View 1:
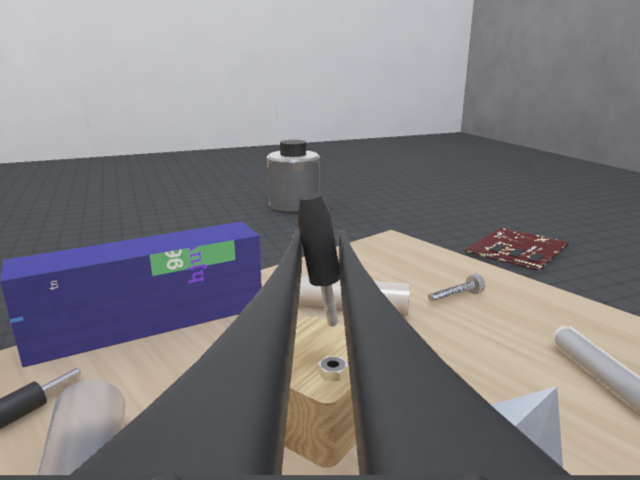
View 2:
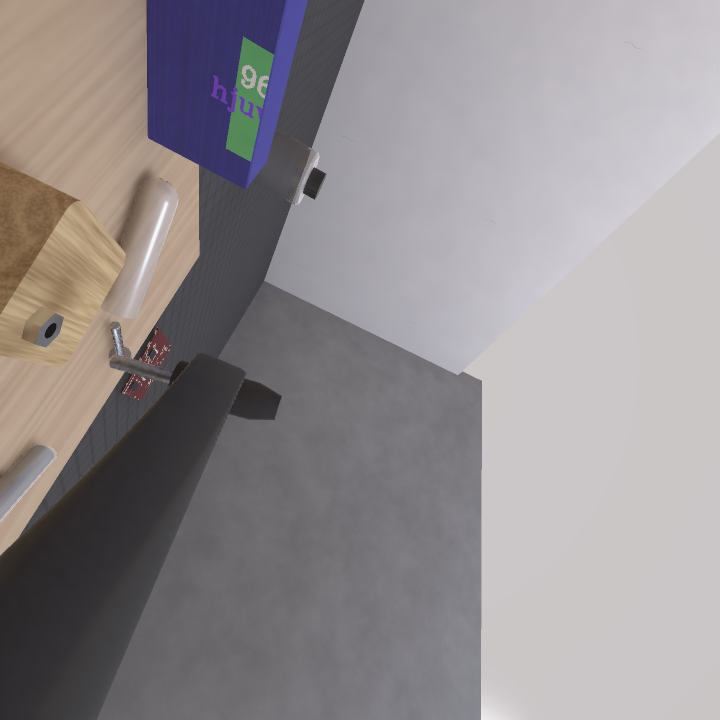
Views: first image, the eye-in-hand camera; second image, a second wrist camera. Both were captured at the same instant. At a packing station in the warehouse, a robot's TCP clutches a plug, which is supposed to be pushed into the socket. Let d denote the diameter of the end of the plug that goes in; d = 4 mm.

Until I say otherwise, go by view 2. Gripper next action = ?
Tilt the plug's tail end 7 degrees down in the image and 6 degrees away from the camera, pivoting on its tip. Shift the plug 1 mm up in the image and 1 mm away from the camera. Then push it straight in.
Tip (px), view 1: [333, 324]
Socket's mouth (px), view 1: [333, 364]
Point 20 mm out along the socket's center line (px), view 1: [333, 316]
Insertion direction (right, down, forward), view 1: [0.00, 0.93, 0.36]
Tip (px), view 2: [111, 360]
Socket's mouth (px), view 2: [50, 330]
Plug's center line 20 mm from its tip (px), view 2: [183, 380]
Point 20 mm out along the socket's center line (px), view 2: [123, 361]
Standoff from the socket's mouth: 18 mm
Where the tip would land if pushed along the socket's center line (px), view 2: [46, 332]
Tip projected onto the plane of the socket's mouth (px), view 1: [332, 367]

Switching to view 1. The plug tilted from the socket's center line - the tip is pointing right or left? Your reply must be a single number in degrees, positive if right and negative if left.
9

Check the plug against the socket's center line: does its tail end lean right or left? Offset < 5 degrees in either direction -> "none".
Left

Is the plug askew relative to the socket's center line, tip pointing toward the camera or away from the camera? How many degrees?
1 degree away
